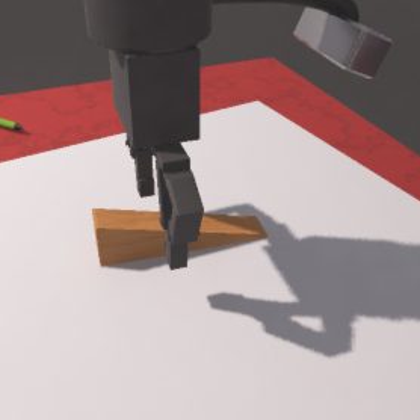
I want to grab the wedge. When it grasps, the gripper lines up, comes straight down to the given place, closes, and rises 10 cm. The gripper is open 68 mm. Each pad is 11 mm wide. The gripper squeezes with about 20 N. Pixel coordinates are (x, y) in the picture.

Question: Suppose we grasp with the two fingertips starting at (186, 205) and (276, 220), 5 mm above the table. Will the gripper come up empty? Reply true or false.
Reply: true
